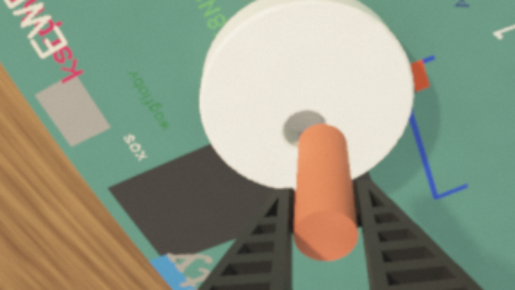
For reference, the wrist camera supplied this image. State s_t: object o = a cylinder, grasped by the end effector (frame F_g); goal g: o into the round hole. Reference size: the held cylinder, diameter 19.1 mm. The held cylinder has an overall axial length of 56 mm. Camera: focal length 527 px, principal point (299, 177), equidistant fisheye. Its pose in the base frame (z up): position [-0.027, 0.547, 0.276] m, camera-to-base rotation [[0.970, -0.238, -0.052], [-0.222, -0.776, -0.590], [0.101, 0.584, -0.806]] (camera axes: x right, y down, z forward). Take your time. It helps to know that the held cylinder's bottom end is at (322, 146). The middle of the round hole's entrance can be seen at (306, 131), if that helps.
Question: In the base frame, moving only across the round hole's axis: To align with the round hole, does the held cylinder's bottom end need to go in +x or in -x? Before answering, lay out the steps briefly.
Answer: Move right ≈ -5.3 mm, along [1.00, -0.01, 0.00]
Move away from the camera ≈ 15.5 mm, along [-0.01, -1.00, 0.00]
x: -5.3 × 1.0 + 15.5 × -0.01 = -5.5 mm
Final answer: -x
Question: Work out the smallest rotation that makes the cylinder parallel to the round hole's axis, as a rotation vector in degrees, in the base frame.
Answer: [5, 6, 0]
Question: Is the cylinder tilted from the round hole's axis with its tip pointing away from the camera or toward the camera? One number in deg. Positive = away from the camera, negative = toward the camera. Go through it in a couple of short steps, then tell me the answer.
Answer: Tip at (322, 146)
50 mm back along its center line: (325, 225)
If it were straight, that would be at (344, 233)
The difference has a component of 11.1 px toward the camera
At about 2.4 px/mm, that's 11.1 / 2.4 = 4.6 mm
Its back end leans asin(4.6 / 50) = 5° that way, so its tip points away from the camera
Final answer: +5
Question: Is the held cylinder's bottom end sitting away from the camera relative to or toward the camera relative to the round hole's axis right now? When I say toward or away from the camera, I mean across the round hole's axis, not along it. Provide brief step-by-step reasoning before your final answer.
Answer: Tip at (322, 146), round hole at (306, 131)
Gap along the axis ≈ 38.5 mm
Pushed straight in, it lands at (310, 99)
Its miss has a component of 29.6 px toward the camera
Scale that way ≈ 1.91 px/mm
Offset = 29.6 / 1.91 = 15.5 mm
Final answer: toward
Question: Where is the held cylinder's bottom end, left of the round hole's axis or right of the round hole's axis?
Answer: right
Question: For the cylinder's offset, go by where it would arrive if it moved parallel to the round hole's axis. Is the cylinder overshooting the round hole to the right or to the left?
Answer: right
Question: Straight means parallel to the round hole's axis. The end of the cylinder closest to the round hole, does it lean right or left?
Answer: It leans right.
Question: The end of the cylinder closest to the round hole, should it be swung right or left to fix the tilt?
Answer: It should be swung left.
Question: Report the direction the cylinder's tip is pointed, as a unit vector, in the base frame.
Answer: [0.10, -0.09, -0.99]
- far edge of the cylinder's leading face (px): (327, 166)
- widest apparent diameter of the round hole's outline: 45 px
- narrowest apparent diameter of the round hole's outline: 38 px
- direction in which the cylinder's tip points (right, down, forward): [0.02, -0.53, 0.85]
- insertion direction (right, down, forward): [-0.10, -0.58, 0.81]
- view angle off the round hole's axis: 32°
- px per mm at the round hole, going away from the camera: 1.8
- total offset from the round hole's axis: 16.4 mm
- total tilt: 8°
